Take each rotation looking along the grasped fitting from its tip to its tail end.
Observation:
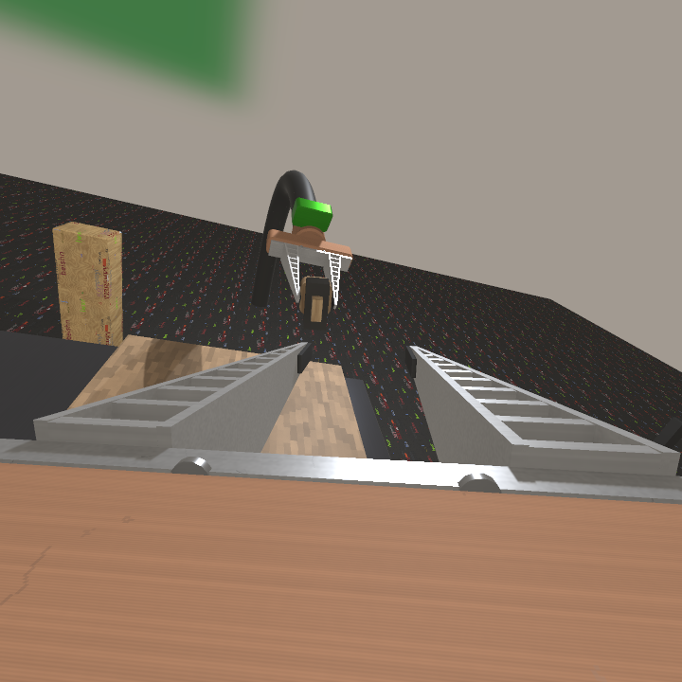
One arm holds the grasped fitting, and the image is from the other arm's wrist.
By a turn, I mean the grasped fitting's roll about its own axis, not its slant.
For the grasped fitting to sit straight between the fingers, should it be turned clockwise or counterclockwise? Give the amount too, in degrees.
9° clockwise
